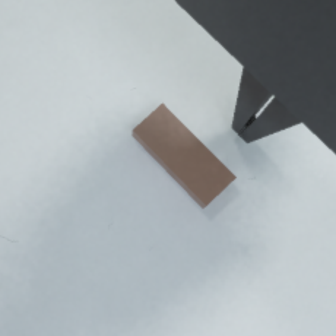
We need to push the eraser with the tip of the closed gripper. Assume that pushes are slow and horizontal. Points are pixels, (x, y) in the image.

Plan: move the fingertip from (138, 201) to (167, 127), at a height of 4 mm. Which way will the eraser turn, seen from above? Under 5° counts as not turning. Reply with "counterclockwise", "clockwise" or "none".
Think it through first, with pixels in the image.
In the image, it goes mostly up.
The center of mass is at (182, 155).
The push's line passes left of the center of mass.
Pushing up, left of the center of mass, turns it clockwise.
Answer: clockwise
